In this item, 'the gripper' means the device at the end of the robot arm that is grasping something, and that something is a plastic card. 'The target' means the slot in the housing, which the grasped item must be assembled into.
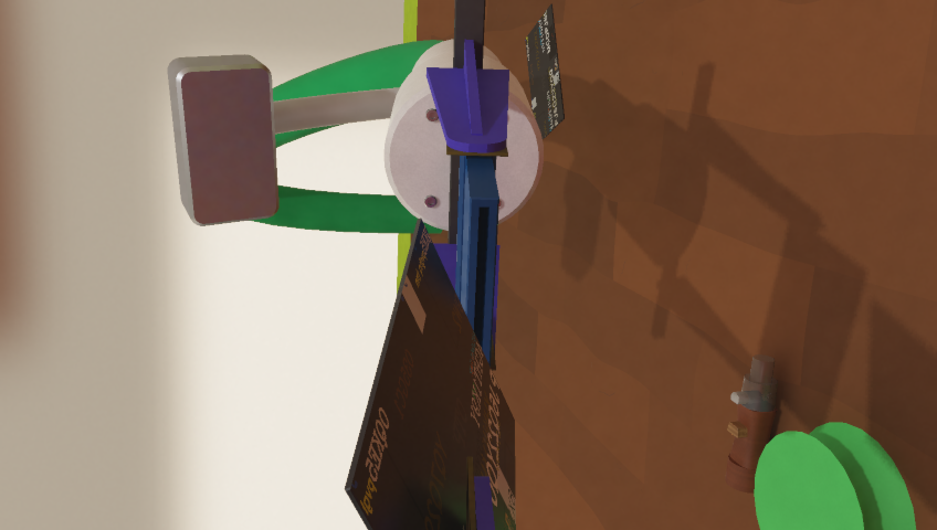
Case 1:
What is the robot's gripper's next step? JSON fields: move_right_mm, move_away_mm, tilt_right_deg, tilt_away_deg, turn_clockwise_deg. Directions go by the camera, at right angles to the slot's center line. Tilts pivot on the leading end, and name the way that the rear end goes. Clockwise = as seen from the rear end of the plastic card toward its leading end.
{"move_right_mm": 2.6, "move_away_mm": 6.3, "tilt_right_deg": 4, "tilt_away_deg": 0, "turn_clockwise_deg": 24}
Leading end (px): [468, 324]
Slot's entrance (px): [479, 315]
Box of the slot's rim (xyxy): [470, 207, 489, 412]
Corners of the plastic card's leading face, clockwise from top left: [420, 224], [424, 223], [512, 414], [509, 415]
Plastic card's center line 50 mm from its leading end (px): [455, 468]
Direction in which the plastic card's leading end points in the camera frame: [0.05, -0.41, 0.91]
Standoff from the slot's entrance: 16.2 mm
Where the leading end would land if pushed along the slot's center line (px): [466, 292]
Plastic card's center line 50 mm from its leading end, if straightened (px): [477, 466]
